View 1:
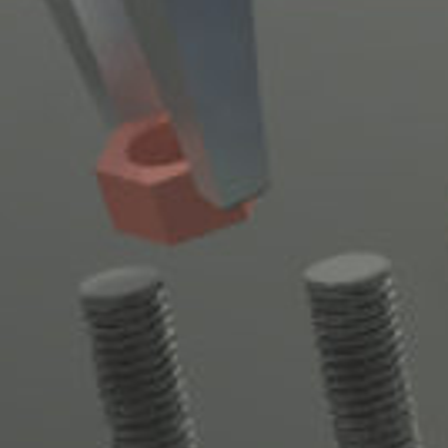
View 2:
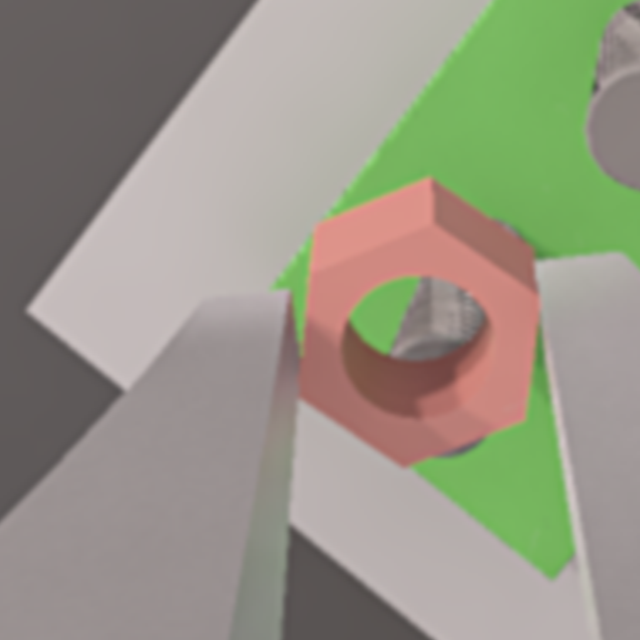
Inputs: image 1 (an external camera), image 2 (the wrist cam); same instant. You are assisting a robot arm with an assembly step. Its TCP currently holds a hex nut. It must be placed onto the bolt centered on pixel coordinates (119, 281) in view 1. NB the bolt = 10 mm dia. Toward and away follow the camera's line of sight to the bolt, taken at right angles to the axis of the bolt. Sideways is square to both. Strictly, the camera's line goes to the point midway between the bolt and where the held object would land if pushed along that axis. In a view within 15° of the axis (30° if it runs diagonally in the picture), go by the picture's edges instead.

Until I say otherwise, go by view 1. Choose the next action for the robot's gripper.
Swing the hex nut's rear end 6 deg right and 10 deg away from the camera, pivoting on its leading end. Move the hex nut 9.7 mm left and 3.4 mm towards the camera. Then push it straight on.
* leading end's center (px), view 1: (192, 204)
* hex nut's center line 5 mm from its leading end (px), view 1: (180, 167)
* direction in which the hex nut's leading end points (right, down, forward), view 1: [0.18, 0.83, 0.53]
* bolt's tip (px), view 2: (437, 398)
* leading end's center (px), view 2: (416, 292)
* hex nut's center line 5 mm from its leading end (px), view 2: (417, 324)
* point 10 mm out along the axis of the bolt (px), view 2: (420, 448)
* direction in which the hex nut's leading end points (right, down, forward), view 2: [0.00, -0.20, 0.98]
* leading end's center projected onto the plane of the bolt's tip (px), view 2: (427, 268)
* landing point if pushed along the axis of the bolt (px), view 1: (202, 255)

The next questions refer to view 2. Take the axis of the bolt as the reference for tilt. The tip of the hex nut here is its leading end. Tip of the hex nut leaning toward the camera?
Yes
